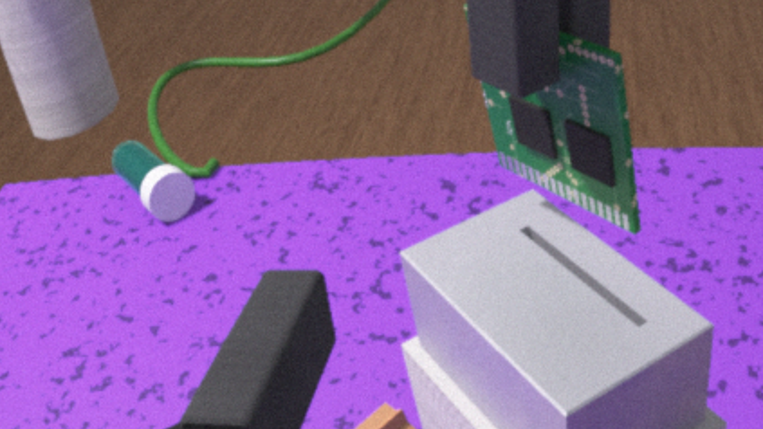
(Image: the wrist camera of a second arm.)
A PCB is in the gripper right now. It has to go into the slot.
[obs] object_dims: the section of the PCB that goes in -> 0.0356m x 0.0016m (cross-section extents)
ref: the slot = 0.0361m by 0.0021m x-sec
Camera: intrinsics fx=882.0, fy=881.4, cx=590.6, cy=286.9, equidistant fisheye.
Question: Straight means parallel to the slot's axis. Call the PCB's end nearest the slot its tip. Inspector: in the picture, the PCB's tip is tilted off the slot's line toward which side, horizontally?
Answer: Right
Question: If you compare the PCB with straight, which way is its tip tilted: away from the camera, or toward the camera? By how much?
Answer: Away from the camera, 4 degrees
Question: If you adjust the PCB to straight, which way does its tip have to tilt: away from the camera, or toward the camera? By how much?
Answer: Toward the camera, 4 degrees
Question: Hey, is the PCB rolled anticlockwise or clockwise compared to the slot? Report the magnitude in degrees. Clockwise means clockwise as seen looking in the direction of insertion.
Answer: Anticlockwise, 8 degrees
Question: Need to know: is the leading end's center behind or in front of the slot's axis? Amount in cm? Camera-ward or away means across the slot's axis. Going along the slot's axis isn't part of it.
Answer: Behind, 1.1 cm
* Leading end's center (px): [566, 196]
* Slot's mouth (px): [579, 272]
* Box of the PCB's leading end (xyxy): [500, 162, 641, 236]
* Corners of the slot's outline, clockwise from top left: [519, 229], [527, 225], [648, 321], [638, 327]
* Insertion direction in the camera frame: [0.03, 0.75, 0.66]
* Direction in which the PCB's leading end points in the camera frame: [0.12, 0.70, 0.70]
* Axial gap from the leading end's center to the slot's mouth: 1.0 cm
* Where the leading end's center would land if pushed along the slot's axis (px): [568, 237]
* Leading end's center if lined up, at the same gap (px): [577, 230]
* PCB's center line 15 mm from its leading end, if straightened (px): [562, 127]
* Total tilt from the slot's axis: 6 degrees
